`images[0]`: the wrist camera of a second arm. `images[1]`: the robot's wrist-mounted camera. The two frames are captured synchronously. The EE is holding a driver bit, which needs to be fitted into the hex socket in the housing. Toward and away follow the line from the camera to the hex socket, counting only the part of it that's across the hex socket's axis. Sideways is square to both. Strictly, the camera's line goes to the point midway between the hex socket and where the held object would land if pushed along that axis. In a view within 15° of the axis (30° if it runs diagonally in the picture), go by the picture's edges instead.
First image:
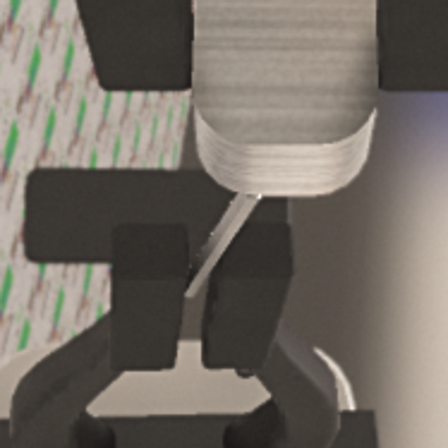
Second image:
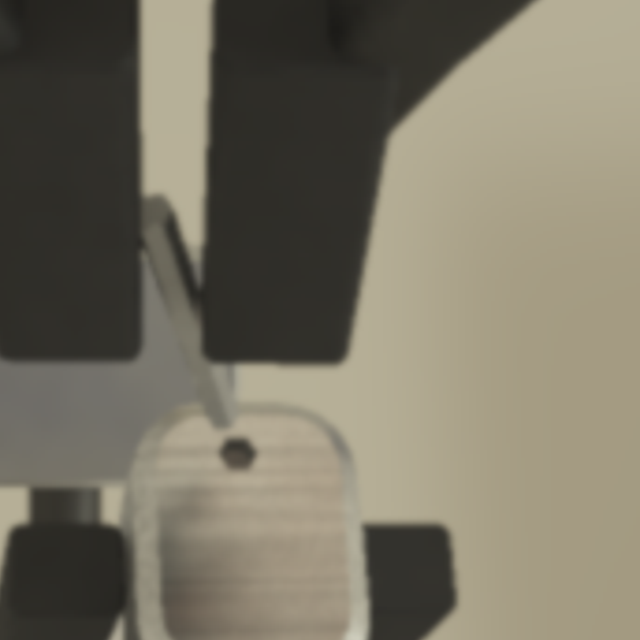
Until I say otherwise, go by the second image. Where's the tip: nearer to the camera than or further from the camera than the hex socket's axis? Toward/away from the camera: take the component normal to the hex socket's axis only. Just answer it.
nearer
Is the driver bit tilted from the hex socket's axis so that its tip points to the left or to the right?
right
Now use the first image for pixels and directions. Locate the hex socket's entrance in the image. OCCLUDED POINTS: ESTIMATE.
(275, 157)
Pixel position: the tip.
(252, 189)
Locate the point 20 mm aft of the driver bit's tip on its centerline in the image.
(216, 243)
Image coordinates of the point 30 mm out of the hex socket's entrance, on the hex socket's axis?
(271, 244)
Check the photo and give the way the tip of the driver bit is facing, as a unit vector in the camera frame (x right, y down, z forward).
[0.27, -0.47, -0.84]
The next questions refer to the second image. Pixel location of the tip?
(222, 415)
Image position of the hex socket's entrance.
(238, 453)
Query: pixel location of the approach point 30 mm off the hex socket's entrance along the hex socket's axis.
(293, 325)
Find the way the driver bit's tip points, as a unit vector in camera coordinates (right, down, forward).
[0.14, 0.40, 0.91]
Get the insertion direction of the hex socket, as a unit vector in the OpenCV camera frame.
[-0.11, 0.40, 0.91]
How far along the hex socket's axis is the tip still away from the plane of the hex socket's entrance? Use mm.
9.9 mm
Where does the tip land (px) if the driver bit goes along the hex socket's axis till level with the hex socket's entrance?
(208, 452)
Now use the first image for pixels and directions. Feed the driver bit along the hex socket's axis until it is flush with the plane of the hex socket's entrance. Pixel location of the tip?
(252, 158)
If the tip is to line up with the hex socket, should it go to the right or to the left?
right
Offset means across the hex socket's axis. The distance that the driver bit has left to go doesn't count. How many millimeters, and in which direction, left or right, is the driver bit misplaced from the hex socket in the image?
2.7 mm, left
